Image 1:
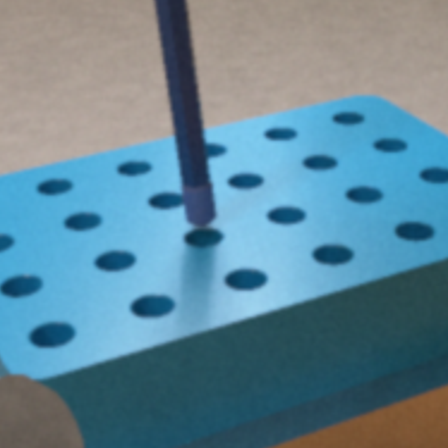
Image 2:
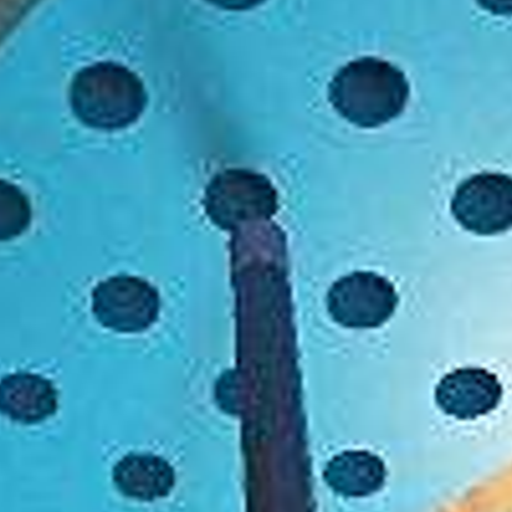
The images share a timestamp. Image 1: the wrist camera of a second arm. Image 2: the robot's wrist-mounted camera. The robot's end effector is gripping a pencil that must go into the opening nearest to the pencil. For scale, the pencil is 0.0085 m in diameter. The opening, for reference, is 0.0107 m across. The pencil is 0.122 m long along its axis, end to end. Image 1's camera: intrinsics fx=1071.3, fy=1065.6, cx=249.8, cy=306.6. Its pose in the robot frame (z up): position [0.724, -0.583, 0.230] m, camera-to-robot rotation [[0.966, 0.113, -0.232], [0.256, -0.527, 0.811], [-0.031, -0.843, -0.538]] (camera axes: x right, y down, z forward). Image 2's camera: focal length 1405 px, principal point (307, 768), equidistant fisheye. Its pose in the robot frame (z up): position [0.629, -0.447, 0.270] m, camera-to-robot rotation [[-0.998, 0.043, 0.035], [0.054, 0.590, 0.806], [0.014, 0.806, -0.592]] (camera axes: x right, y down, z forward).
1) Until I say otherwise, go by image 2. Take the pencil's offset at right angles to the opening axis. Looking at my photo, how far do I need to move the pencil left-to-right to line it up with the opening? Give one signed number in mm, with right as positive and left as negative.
-2.8 mm
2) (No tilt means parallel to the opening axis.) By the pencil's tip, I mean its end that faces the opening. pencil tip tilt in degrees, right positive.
-3
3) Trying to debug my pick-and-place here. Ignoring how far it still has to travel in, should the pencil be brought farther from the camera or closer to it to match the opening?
Closer
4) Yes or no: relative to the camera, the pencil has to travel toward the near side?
Yes
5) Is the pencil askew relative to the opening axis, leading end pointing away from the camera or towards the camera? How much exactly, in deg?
2 deg away
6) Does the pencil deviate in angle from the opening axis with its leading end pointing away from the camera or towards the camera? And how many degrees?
2 deg away
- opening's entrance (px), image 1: (203, 237)
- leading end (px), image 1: (201, 220)
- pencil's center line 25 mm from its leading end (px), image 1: (190, 137)
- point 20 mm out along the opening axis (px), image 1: (199, 170)
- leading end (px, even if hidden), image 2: (257, 240)
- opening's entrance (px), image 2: (239, 201)
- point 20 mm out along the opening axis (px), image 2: (236, 277)
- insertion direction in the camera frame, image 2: [-0.01, -0.81, 0.59]
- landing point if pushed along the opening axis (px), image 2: (258, 233)
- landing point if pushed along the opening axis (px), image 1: (202, 226)
